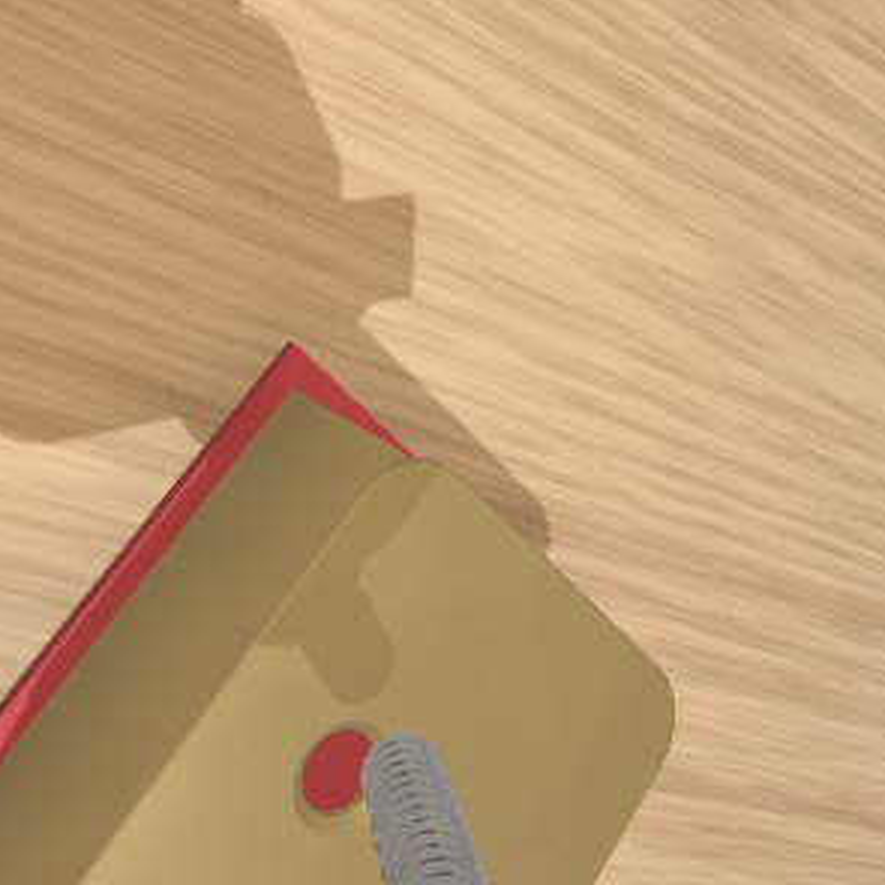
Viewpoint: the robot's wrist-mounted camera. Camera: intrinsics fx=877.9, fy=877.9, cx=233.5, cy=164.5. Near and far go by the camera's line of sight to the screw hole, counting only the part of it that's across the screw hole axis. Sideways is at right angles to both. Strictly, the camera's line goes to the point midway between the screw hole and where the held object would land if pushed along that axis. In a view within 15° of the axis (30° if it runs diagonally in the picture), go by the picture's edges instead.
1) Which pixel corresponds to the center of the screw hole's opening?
(344, 778)
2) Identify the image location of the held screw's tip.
(402, 773)
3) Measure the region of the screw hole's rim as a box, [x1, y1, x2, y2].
[305, 734, 381, 822]
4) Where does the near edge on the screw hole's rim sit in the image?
(321, 749)
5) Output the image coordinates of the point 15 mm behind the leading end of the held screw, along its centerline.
(427, 859)
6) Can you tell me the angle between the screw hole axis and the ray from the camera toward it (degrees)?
44°
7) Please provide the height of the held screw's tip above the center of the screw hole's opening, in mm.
17 mm
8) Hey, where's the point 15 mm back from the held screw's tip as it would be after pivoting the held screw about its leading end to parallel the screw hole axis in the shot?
(470, 854)
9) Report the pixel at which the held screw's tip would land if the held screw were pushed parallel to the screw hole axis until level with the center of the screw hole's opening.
(344, 702)
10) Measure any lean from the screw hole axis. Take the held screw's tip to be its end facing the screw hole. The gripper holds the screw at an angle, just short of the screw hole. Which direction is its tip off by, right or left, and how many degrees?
Right, 17 degrees
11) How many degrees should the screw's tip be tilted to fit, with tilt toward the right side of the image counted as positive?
-17°
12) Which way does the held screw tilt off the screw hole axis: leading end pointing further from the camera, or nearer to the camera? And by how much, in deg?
Further, 13°
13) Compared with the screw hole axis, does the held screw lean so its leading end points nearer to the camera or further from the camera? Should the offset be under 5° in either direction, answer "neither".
Further
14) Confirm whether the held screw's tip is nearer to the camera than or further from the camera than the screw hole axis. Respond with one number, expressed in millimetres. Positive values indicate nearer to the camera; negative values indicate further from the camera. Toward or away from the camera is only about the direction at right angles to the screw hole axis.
10
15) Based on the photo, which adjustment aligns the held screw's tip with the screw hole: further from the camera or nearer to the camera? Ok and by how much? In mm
Further, 10 mm
